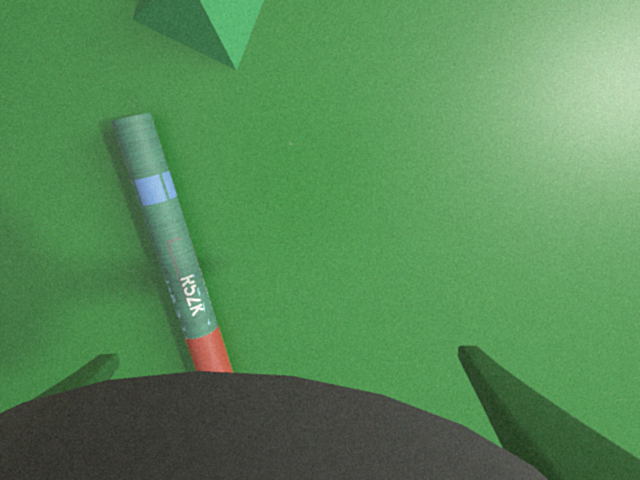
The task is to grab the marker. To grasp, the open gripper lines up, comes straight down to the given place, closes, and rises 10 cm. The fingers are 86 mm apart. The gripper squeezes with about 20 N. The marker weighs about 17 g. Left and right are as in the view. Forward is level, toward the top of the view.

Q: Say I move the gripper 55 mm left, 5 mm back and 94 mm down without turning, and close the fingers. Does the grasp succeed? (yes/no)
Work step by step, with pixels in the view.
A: Open fingertips: [87, 257] and [276, 252]
Their height above the table: 7 mm
Way in: clear.
The fingers overlap it by 9 mm from their tips.
Width at the pads: 16 mm
Once gripped, the pads press on it about 10° from head-on.
Weight: about 17 g
Center of mass: [182, 273], 9 mm horizontally from the middle of where it's gripped
The pads can hold that.
Answer: yes

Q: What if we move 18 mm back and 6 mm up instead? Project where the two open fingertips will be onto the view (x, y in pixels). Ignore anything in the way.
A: [117, 435] and [458, 428]

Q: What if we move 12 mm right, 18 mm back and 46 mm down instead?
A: [212, 335] and [450, 329]

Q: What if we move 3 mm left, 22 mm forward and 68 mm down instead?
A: [178, 213] and [403, 207]

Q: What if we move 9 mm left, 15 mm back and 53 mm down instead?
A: [159, 319] and [389, 313]

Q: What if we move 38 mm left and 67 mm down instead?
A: [95, 267] and [312, 262]

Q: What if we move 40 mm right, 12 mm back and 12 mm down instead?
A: [282, 373] and [582, 367]

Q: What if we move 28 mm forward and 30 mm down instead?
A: [149, 224] and [437, 216]
